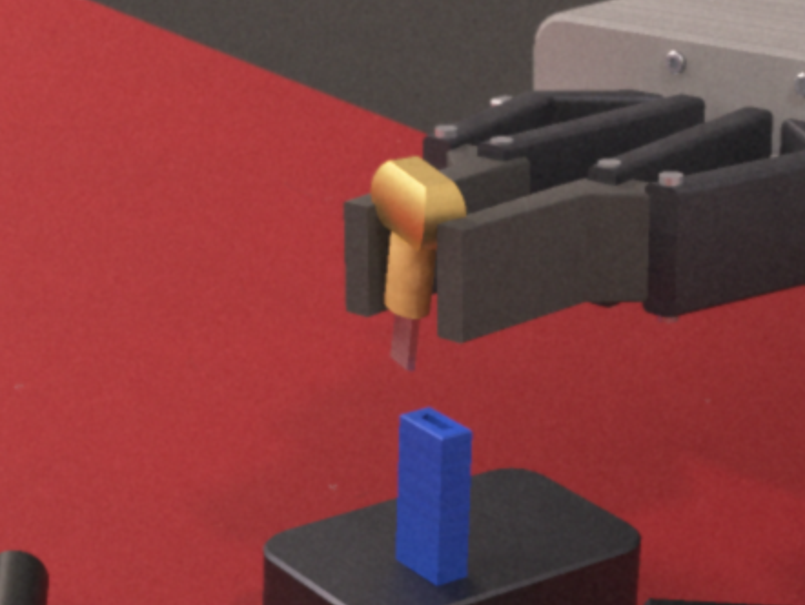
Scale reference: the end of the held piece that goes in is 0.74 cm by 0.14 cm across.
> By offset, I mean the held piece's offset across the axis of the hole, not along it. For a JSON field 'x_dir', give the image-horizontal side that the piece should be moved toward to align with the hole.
right
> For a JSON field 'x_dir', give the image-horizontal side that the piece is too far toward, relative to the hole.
left
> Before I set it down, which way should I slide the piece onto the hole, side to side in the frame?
Right
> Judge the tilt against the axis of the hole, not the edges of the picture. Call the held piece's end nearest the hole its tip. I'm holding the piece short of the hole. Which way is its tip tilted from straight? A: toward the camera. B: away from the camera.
B
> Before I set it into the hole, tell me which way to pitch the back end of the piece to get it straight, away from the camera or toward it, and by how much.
Away from the camera by 5.8°
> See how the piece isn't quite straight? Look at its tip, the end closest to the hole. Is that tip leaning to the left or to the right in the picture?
Left
